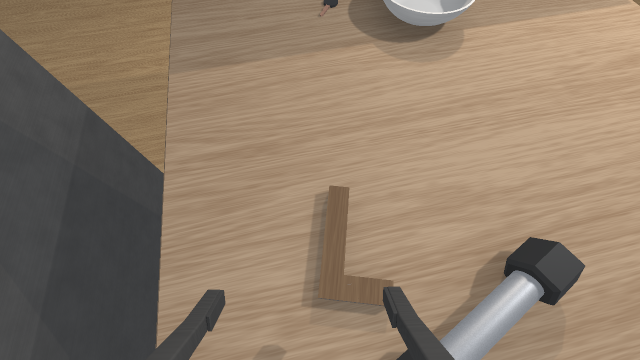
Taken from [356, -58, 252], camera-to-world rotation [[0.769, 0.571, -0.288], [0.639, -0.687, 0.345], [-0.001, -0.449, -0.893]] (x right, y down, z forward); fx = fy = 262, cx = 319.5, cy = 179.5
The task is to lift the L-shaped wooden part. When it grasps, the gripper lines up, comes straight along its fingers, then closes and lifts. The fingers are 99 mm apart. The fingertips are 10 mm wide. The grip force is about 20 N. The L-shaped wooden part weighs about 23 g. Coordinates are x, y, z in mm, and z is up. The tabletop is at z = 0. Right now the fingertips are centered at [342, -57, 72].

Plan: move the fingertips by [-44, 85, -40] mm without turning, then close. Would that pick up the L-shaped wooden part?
No

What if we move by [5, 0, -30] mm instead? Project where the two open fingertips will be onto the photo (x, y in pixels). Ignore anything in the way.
[243, 303] and [380, 301]

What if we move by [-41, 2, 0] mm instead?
[186, 252] and [333, 249]

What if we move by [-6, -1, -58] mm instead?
[242, 295] and [361, 293]
